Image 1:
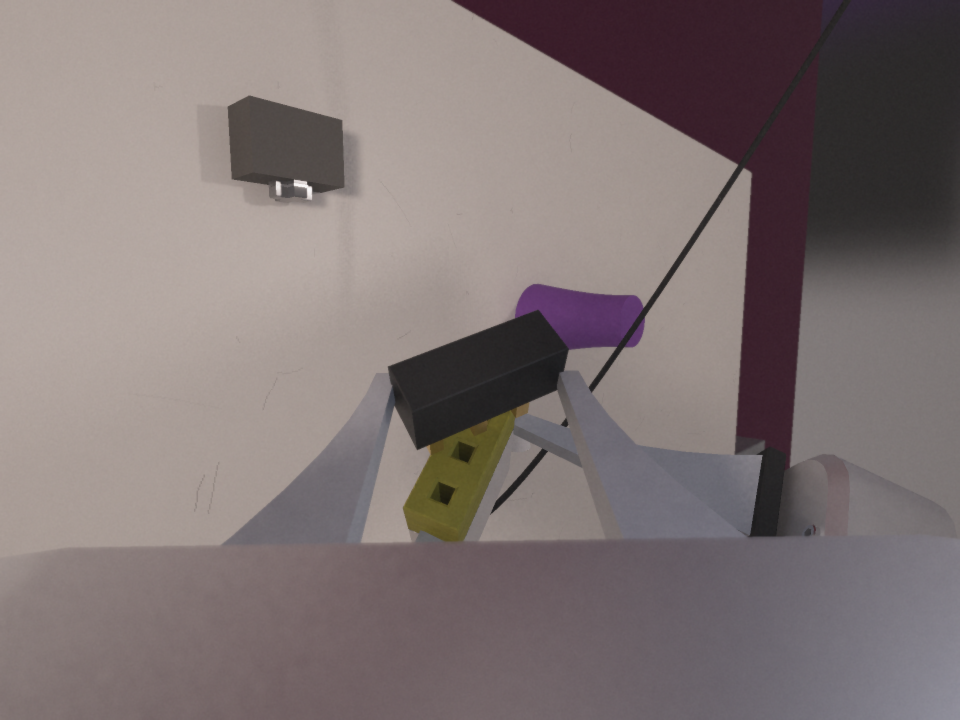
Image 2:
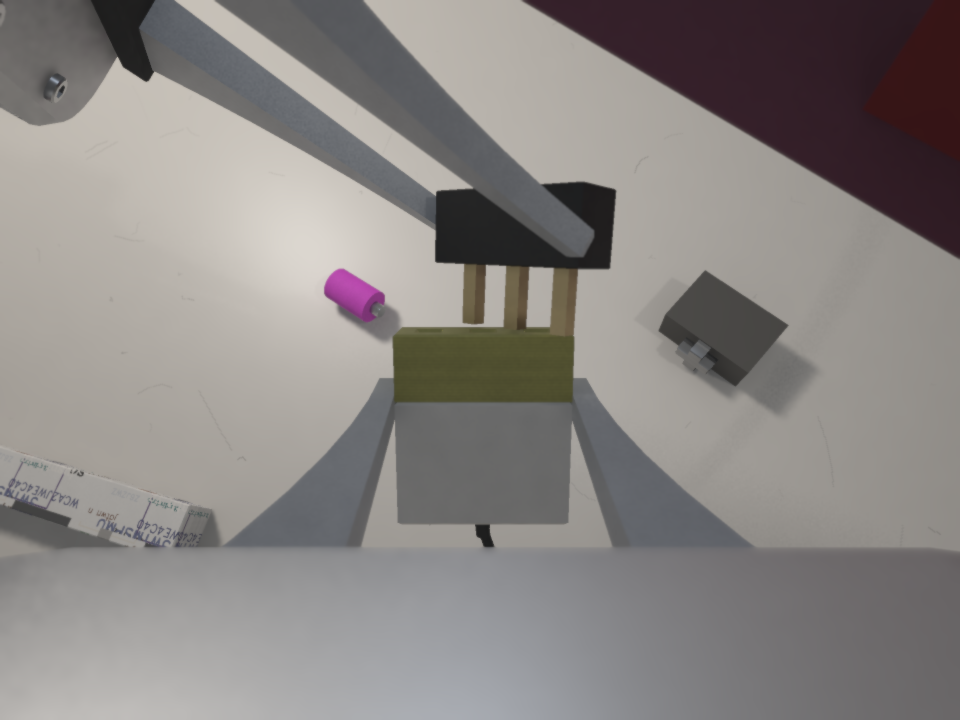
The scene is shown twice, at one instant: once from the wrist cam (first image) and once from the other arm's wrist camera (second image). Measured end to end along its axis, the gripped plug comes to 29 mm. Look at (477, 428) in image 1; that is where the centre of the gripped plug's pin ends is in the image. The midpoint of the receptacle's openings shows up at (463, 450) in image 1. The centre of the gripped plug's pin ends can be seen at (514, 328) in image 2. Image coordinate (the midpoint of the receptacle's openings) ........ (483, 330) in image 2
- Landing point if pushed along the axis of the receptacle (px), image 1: (477, 429)
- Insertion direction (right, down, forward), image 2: [0.00, 0.98, 0.20]
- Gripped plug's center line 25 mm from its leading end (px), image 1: (479, 368)
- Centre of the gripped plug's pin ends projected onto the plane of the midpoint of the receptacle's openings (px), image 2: (514, 331)
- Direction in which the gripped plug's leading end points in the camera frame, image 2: [-0.03, 0.98, 0.20]
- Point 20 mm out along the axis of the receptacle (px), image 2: (483, 238)
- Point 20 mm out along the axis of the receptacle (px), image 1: (461, 408)
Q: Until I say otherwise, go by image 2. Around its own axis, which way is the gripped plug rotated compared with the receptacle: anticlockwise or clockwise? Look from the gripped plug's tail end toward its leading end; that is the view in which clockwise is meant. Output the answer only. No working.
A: Clockwise
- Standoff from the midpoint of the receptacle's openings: 1 mm
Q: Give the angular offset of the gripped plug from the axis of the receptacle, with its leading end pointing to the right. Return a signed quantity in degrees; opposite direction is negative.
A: -2
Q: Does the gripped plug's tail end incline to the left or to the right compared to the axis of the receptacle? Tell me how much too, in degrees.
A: Right, 2 deg
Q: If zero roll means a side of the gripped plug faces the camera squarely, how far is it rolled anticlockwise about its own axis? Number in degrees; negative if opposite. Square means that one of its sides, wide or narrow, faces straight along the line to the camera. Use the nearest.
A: -36
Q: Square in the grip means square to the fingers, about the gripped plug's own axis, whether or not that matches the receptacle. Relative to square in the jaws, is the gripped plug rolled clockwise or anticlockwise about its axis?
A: Anticlockwise
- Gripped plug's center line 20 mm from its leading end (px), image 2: (519, 235)
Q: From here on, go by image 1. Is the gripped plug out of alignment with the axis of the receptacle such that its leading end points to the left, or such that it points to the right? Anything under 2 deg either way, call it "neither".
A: neither
